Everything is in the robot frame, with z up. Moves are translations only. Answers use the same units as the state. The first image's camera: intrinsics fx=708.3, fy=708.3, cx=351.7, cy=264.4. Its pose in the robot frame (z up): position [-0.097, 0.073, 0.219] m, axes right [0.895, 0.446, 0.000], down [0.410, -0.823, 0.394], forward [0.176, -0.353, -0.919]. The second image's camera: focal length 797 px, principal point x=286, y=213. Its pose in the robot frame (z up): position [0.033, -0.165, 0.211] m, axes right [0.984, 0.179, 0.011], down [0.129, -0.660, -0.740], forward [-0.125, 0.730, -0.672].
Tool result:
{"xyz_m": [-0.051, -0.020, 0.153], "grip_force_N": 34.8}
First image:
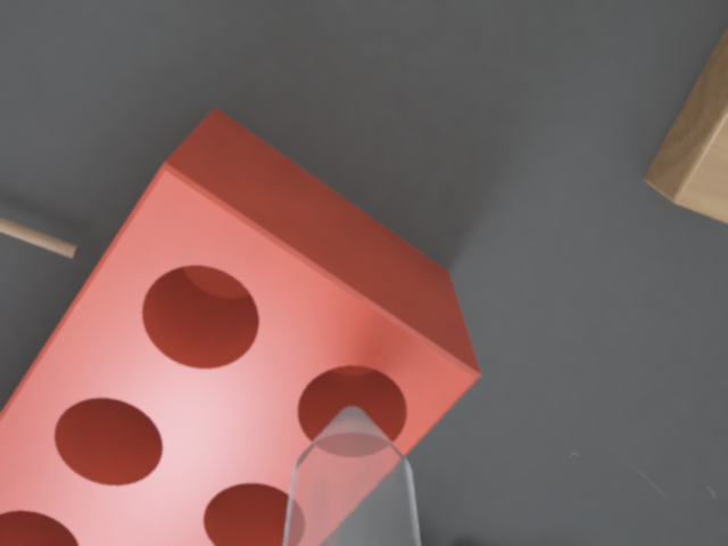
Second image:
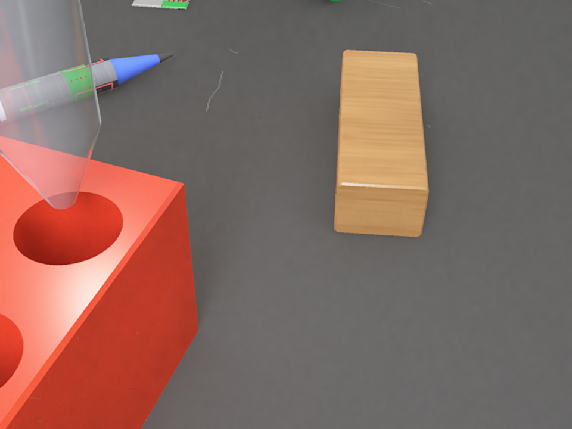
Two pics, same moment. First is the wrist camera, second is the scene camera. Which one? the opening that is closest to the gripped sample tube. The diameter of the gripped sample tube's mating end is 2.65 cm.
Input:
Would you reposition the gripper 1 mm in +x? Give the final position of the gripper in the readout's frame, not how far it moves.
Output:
[-0.050, -0.020, 0.153]
